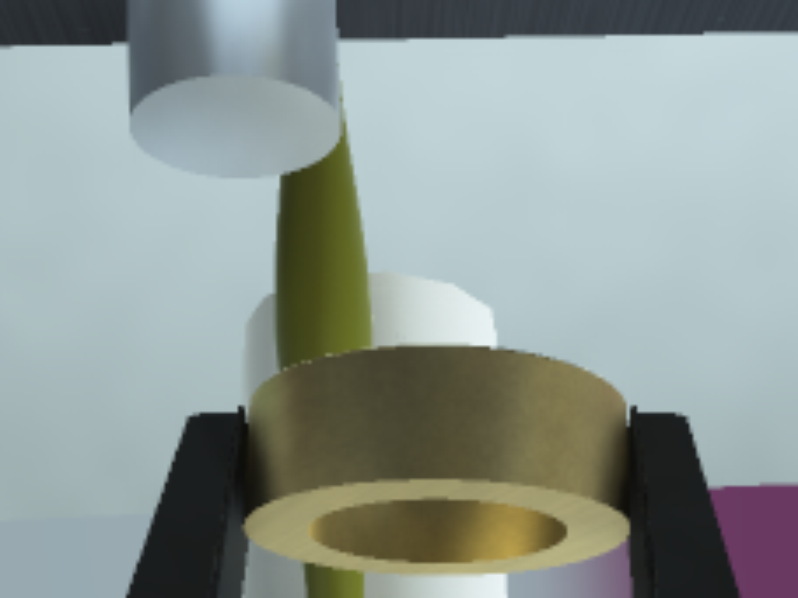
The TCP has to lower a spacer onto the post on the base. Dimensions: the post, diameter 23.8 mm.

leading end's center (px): [438, 414]
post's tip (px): [236, 130]
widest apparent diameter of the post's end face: 212 px
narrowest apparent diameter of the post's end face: 103 px
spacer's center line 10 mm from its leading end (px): [438, 499]
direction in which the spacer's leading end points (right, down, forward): [0.00, -0.96, 0.27]
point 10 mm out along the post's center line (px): [239, 212]
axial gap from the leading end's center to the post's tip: 33.0 mm
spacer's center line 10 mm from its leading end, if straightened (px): [444, 500]
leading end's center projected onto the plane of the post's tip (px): [422, 145]

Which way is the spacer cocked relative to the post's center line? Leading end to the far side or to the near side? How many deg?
far side, 2°

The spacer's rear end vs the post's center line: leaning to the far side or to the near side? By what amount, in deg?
near side, 2°

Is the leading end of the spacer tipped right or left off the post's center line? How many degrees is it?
right, 4°

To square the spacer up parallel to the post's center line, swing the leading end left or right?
left

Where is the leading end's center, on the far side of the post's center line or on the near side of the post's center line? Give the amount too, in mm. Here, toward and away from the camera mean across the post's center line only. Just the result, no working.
far side, 4.5 mm

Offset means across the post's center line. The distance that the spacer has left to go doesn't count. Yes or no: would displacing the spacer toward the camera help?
Yes
